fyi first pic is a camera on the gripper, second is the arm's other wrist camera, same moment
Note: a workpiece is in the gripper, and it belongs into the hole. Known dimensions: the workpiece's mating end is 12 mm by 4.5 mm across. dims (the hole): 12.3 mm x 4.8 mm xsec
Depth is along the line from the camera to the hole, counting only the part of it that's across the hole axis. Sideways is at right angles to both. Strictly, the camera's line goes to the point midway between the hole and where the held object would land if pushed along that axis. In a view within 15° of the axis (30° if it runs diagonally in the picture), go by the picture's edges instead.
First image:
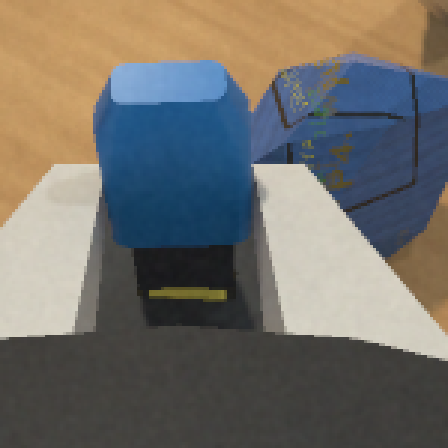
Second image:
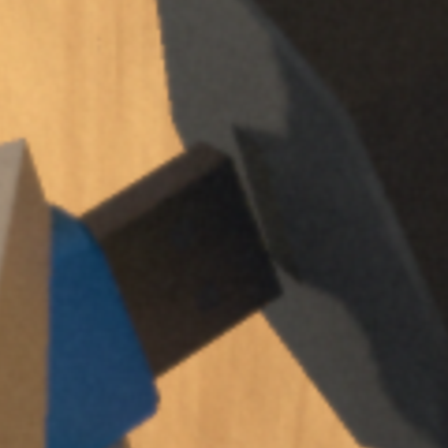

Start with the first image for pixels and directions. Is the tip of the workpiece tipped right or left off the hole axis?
right
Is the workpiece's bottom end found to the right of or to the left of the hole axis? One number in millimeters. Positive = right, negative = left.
-0.1
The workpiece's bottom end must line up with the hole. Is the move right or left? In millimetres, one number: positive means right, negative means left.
0.1
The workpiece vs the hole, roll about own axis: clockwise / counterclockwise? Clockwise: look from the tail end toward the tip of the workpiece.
counterclockwise
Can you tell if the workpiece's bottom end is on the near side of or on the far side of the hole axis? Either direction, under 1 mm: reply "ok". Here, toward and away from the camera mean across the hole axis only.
ok
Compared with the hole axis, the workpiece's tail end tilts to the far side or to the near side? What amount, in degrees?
5.4 degrees to the near side
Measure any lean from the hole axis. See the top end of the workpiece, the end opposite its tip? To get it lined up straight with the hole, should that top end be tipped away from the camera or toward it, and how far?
Away from the camera, 5.4 degrees.
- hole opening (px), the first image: (187, 282)
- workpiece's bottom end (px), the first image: (186, 273)
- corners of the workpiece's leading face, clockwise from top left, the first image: (139, 259), (234, 256), (235, 287), (138, 290)
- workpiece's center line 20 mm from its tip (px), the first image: (178, 183)
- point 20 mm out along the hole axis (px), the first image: (186, 180)
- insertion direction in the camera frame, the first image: [0.01, 0.70, 0.71]
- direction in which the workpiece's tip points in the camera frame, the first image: [0.05, 0.63, 0.77]
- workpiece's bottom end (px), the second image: (243, 216)
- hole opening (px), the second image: (266, 204)
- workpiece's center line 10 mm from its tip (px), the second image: (130, 289)
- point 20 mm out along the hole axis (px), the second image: (21, 332)
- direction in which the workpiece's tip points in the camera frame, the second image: [0.81, -0.42, 0.41]
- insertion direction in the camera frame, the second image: [0.86, -0.37, 0.34]
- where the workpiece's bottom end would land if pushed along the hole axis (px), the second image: (266, 204)
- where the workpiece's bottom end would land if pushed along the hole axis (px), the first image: (186, 282)
